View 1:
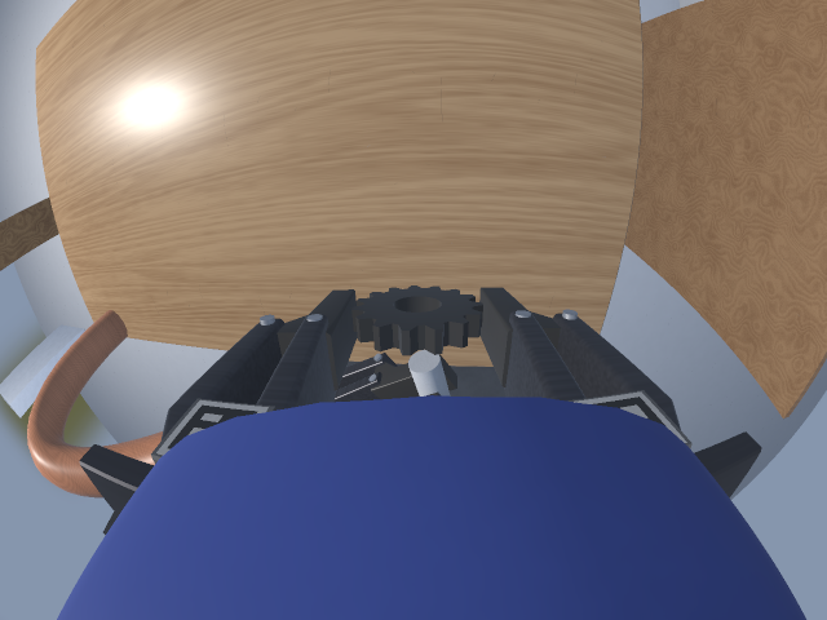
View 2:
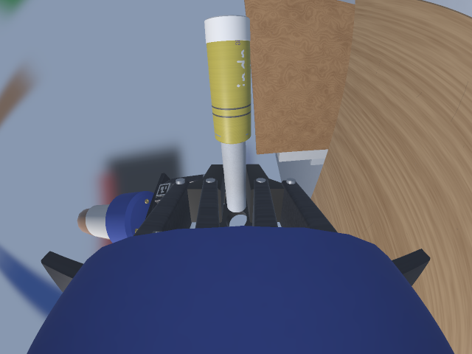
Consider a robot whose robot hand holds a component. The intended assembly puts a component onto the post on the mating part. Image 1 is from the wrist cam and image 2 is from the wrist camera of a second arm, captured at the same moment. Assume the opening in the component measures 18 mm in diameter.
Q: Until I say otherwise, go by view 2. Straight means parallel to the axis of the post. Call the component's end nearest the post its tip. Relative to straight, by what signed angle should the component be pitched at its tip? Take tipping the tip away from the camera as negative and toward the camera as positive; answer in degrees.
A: -11°
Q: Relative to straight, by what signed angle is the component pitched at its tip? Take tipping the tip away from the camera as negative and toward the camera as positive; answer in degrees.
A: +11°
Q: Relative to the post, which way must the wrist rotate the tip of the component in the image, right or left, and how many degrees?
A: Right, 16 degrees
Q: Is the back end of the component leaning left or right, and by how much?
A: Right, 16°
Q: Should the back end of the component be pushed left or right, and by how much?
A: Left, 16°
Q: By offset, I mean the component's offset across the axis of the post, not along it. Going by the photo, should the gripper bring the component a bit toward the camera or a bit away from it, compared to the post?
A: A bit toward the camera, 2.3 mm.
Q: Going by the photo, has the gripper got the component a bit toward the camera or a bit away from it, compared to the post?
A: A bit away from the camera, 2.3 mm.
